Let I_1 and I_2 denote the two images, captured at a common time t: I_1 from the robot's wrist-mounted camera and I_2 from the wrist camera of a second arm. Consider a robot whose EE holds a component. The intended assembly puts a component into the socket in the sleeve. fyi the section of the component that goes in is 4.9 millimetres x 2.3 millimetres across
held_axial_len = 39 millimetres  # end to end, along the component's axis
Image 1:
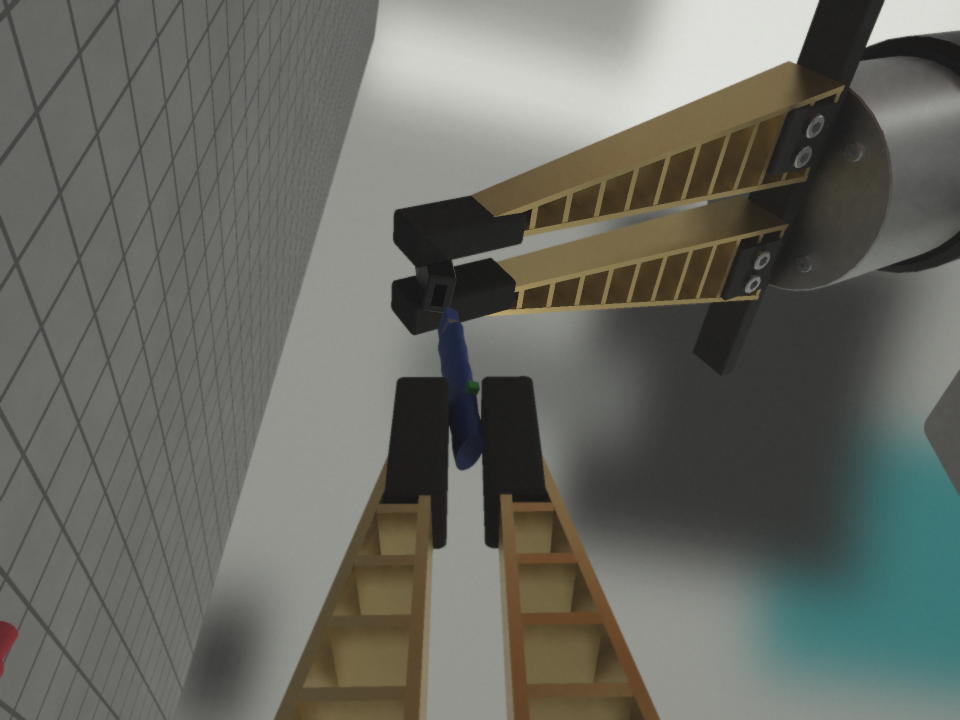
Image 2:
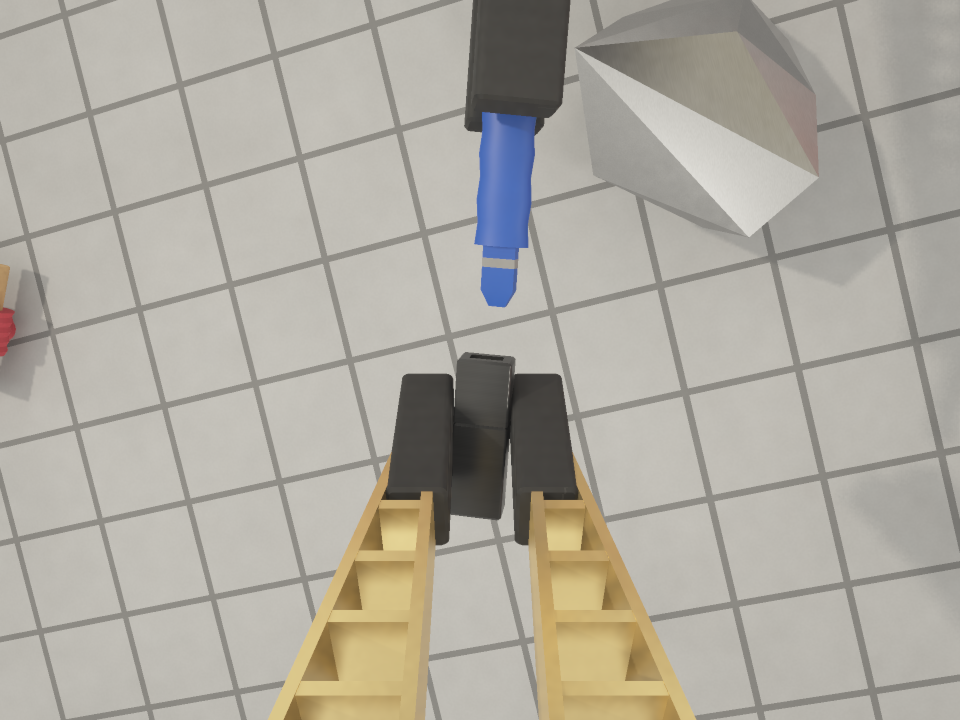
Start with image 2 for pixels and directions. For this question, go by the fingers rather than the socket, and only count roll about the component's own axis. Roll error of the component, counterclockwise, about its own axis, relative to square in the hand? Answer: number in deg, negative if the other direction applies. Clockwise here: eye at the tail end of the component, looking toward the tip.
-21

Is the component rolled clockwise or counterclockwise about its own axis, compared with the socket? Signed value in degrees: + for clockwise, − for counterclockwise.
+8

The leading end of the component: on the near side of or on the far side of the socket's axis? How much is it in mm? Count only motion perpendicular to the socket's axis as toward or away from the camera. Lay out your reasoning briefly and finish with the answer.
Image 2: tip at (497, 306), socket at (486, 357)
Image 1: tip at (446, 312), socket at (439, 295)
Let g be the gap along the axis, d the offset away from image 2's camera, and s the offset to the right in image 2
s ≈ 1.1 mm
In image 2 it looks 7.8 mm out along the axis: 0.98 g + 0.22 d = 7.8
In image 1 it looks 0.7 mm across the axis (right is positive): -0.97 d + 0.24 s = 0.7
Solving: g = 8.1 mm, d = -0.4 mm
Answer: 0.4 mm to the near side

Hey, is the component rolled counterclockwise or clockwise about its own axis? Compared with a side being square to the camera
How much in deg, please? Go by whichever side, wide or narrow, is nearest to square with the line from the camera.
14° clockwise
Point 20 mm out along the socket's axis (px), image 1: (450, 353)
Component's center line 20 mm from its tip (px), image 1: (456, 376)
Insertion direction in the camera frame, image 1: [-0.15, -0.59, 0.80]
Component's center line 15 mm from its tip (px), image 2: (503, 205)
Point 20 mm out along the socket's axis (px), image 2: (495, 226)
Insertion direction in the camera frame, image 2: [-0.06, 0.97, 0.21]
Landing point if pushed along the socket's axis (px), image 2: (493, 358)
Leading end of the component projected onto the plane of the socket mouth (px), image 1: (441, 291)
